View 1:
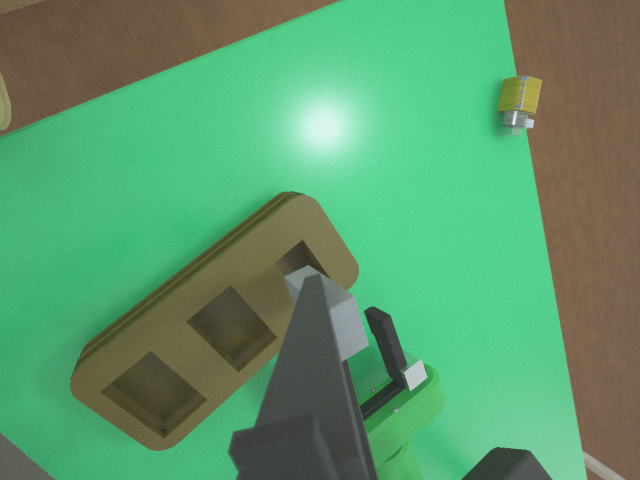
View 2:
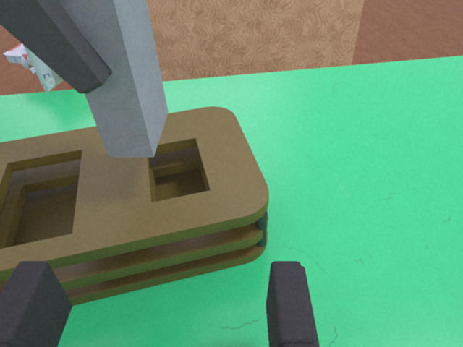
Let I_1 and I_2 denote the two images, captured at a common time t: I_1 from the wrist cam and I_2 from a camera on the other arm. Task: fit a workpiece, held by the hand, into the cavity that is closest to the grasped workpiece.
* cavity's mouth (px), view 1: (303, 271)
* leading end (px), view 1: (303, 291)
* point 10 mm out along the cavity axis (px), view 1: (309, 275)
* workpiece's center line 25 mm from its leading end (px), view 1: (319, 305)
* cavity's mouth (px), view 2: (175, 167)
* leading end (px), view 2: (140, 133)
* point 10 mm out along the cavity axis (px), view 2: (172, 150)
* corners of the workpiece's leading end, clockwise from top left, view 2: (129, 113), (168, 112), (153, 157), (108, 158)
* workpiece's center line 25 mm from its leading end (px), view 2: (125, 79)
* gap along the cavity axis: 21.9 mm
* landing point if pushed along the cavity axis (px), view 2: (151, 171)
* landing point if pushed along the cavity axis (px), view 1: (291, 281)
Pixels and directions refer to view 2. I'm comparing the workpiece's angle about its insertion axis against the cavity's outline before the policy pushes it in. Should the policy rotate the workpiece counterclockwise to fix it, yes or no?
Yes.
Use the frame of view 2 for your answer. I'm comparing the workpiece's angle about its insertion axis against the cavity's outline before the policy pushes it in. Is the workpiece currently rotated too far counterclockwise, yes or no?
No.
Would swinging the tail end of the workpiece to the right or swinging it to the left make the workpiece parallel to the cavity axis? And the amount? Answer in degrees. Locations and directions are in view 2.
0 degrees
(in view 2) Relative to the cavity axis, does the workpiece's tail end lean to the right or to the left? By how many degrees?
0 degrees
